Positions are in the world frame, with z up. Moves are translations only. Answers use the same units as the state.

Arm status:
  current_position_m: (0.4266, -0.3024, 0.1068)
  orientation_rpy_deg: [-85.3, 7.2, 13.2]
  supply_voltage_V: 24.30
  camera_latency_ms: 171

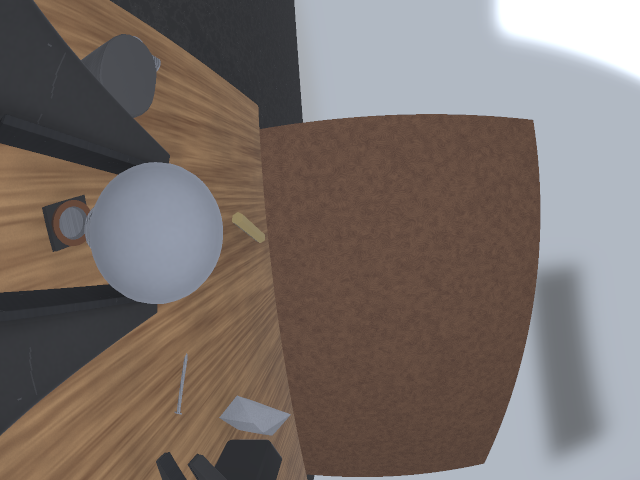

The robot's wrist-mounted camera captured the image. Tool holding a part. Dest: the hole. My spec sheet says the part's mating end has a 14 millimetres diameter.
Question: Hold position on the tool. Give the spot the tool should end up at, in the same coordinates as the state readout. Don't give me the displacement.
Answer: (0.4266, -0.3024, 0.1068)
